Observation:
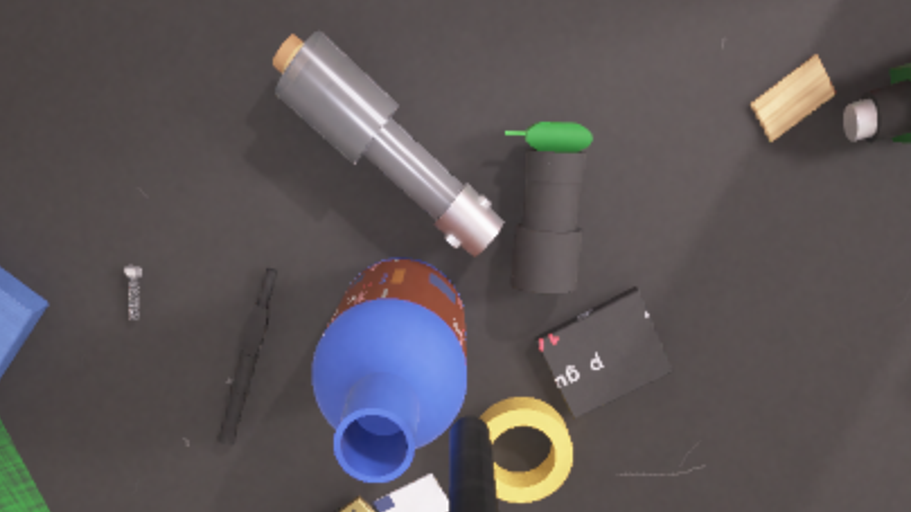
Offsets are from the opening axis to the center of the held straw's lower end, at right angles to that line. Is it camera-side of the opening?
Yes.
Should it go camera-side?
No.
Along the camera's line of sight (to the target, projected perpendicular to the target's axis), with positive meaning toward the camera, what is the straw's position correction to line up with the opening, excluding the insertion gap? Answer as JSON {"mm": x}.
{"mm": -9.0}
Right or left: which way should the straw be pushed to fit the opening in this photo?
It should be pushed to the left.
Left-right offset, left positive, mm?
-24.6 mm
